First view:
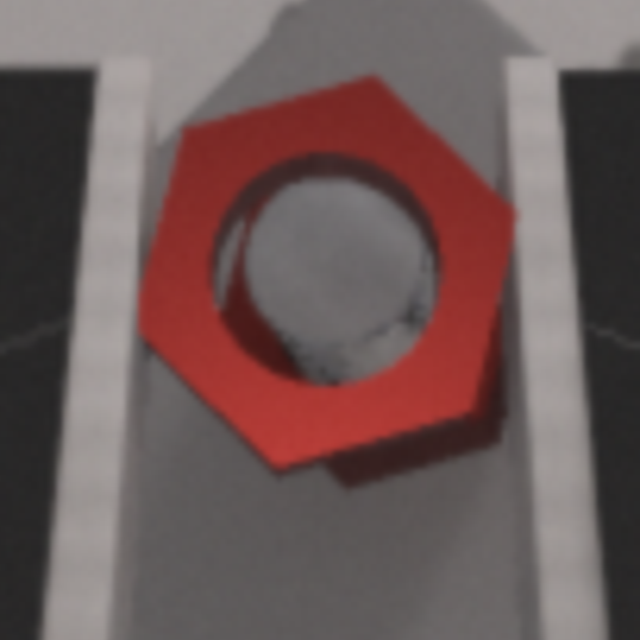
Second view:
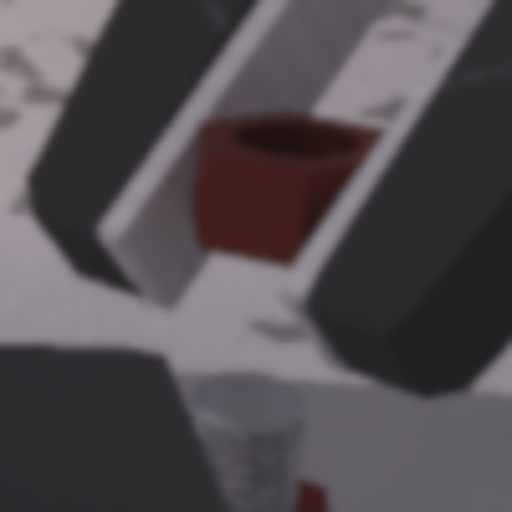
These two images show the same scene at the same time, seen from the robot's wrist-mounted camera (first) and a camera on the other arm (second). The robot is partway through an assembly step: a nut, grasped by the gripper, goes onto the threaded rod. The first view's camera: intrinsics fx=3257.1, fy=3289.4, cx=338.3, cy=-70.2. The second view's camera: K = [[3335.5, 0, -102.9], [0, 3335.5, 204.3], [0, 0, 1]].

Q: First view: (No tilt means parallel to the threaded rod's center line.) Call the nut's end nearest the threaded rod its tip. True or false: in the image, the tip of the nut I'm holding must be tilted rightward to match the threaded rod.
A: True
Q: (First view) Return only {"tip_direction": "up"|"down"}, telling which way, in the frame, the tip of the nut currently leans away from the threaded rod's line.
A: {"tip_direction": "up"}
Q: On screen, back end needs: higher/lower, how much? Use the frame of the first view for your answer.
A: Higher, 7°
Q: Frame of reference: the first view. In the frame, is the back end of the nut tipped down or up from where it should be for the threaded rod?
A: down
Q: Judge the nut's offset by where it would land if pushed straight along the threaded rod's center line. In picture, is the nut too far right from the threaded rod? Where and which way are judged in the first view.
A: Yes
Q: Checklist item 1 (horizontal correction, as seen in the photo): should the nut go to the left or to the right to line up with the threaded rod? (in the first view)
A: Left
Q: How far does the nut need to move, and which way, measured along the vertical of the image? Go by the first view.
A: 2.9 mm toward the top
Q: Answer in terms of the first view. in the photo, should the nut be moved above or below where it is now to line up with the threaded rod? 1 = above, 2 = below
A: 1
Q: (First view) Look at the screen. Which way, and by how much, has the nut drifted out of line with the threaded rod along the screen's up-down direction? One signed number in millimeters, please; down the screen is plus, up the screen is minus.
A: +2.9 mm
